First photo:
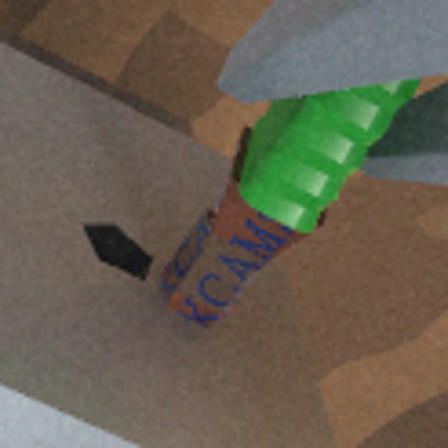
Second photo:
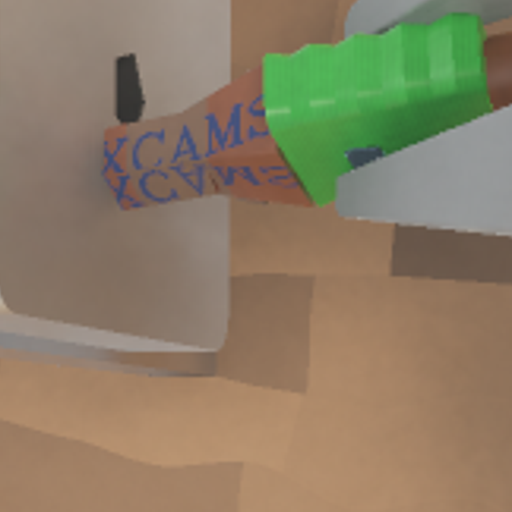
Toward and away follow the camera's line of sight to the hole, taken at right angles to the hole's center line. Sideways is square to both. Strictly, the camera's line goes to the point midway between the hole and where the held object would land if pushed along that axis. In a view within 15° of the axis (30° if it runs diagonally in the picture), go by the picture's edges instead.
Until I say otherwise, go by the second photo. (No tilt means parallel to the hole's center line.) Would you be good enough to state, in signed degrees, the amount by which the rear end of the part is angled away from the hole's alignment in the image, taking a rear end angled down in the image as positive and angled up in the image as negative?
-5.7°
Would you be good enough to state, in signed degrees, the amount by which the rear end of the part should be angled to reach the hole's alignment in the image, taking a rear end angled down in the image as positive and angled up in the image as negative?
+5.7°
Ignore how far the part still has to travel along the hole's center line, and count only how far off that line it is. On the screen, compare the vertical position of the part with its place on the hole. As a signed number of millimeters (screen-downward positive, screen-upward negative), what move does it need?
-7.2 mm
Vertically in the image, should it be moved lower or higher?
Higher
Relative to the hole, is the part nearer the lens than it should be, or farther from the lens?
Nearer
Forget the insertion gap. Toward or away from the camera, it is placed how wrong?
Too much toward the camera
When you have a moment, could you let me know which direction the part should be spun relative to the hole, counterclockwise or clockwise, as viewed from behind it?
Counterclockwise
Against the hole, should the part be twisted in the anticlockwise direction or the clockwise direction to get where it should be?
anticlockwise
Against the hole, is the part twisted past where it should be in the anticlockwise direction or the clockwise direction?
clockwise
